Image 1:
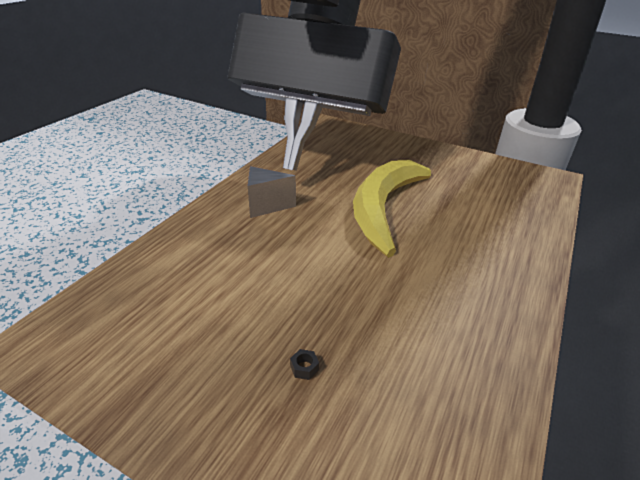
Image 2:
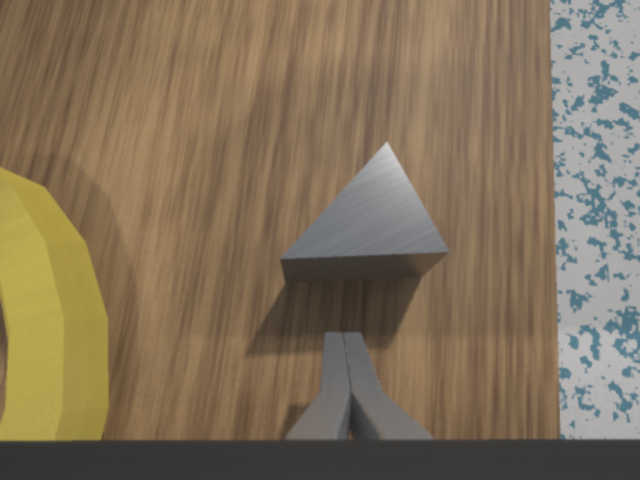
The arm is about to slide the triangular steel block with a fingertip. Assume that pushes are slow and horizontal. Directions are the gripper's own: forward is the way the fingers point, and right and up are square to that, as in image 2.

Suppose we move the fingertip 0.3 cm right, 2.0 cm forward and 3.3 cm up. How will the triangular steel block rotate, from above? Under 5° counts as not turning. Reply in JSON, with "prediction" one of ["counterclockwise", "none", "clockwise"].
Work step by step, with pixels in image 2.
The push goes from (342, 351) to (351, 218).
In image 2, it goes mostly up.
The center of mass is at (365, 233). Projected to the push's height, it's at (368, 226).
The push's line passes left of the center of mass.
Pushing up, left of the center of mass, turns it clockwise.
Answer: {"prediction": "clockwise"}

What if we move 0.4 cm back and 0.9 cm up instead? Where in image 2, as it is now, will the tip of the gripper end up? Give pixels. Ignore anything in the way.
(344, 326)

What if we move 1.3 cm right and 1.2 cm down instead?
(388, 389)

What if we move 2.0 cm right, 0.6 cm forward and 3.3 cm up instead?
(416, 230)
